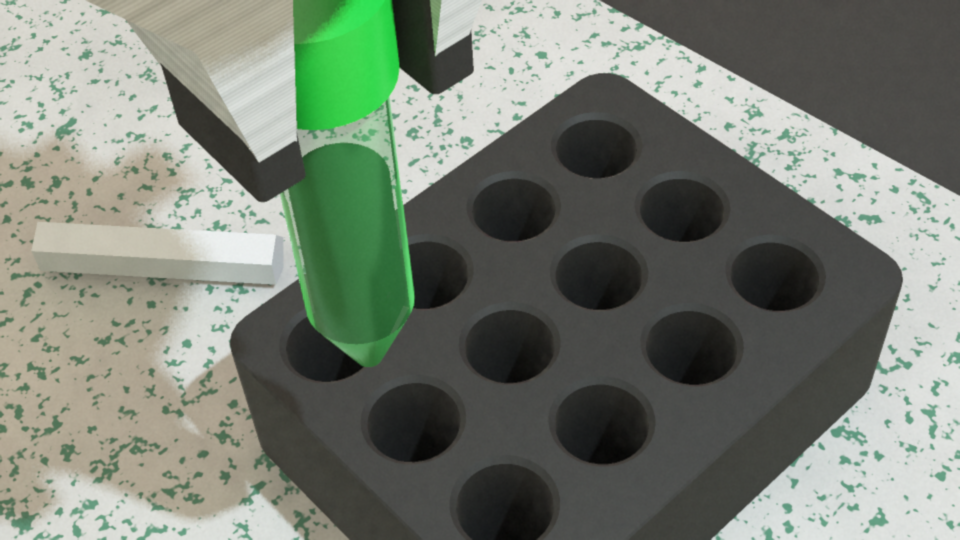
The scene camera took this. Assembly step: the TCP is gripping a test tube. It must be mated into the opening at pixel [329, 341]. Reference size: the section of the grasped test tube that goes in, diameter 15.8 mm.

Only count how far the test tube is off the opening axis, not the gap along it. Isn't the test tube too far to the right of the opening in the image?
Yes

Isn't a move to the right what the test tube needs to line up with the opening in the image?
No

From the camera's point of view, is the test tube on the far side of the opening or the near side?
The near side

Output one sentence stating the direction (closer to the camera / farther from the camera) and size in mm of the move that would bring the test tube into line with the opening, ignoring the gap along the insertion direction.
Move it 31.5 mm farther from the camera.
